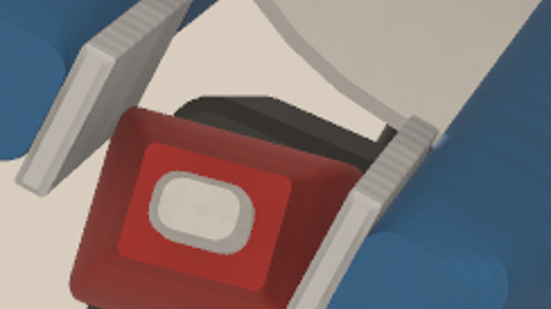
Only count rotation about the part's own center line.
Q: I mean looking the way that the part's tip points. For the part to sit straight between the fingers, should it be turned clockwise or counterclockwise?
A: Counterclockwise
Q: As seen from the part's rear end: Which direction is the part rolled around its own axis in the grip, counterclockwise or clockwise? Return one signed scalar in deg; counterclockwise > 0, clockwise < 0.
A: -14
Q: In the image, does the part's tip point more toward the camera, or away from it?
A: Toward
